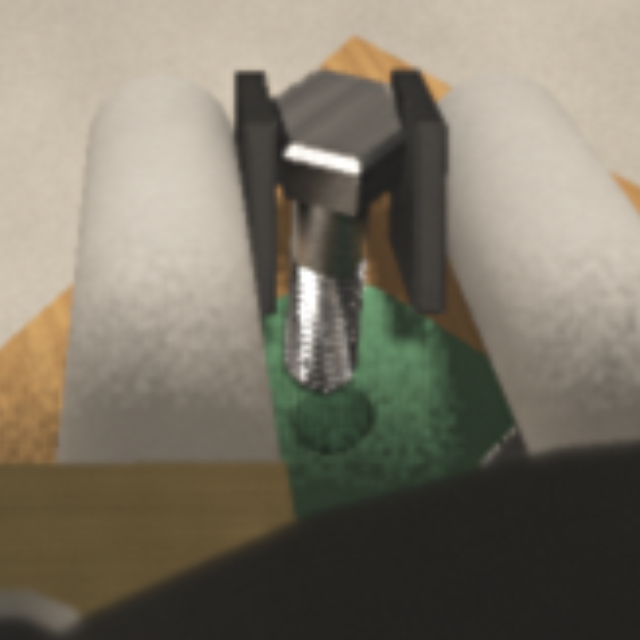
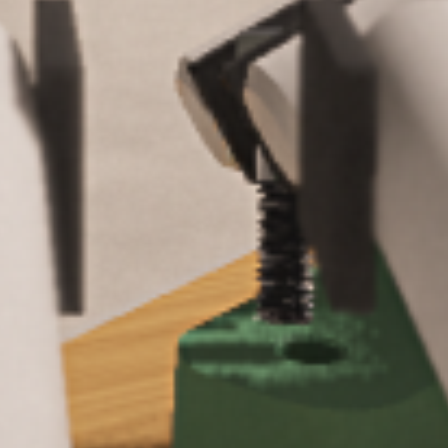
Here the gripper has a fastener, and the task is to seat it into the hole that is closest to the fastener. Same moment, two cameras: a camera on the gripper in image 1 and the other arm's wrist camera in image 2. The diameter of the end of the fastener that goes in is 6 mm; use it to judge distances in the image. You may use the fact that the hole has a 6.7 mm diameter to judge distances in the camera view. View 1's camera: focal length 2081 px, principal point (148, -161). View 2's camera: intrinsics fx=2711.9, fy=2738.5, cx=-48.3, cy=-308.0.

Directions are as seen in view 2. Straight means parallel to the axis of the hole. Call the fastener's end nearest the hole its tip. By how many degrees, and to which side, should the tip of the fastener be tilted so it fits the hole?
3° to the left

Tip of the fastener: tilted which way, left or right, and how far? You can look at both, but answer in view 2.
3° to the right

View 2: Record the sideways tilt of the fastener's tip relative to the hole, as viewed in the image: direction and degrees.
Right, 3°

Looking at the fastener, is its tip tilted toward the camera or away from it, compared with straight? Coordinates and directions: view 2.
toward

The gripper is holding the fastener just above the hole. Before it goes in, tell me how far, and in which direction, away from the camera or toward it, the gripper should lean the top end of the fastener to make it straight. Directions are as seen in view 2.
15 degrees, toward the camera

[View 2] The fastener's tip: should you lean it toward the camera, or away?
away

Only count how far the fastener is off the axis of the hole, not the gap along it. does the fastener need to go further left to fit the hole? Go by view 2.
no

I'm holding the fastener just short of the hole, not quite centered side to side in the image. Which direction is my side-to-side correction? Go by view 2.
Rightward.

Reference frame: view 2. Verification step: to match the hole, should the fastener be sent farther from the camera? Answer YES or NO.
YES

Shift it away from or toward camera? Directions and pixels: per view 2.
Away
